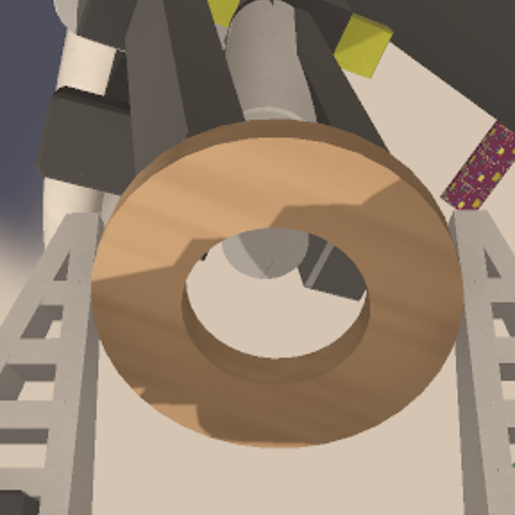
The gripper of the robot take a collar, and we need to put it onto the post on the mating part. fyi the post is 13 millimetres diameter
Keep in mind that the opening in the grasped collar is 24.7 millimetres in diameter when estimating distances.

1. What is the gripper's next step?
It's lined up and straight, so guide it straight on.
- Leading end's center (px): x=276, y=286
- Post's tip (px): x=264, y=241
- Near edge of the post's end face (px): x=264, y=202
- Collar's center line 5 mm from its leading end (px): x=275, y=306
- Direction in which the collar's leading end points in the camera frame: [0.04, -0.54, 0.84]
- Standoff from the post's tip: 12 mm
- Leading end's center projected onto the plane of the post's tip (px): x=276, y=242
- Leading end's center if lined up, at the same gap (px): x=264, y=285
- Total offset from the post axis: 2 mm
